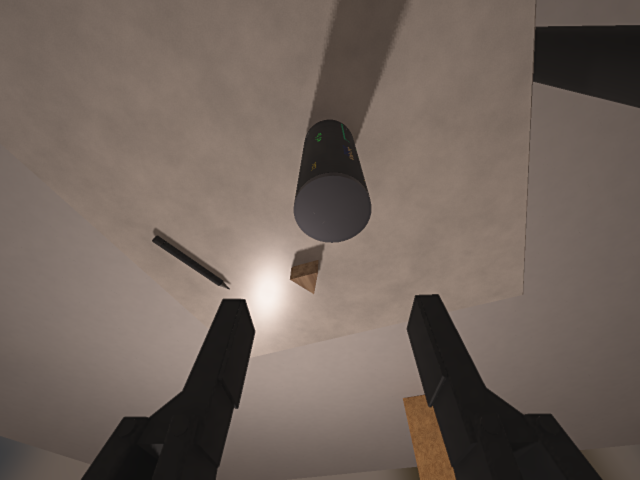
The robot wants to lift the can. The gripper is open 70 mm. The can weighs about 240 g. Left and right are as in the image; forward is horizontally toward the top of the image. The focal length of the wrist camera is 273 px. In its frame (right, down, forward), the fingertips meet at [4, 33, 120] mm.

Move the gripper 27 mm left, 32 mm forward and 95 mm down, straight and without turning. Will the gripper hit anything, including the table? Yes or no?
Yes
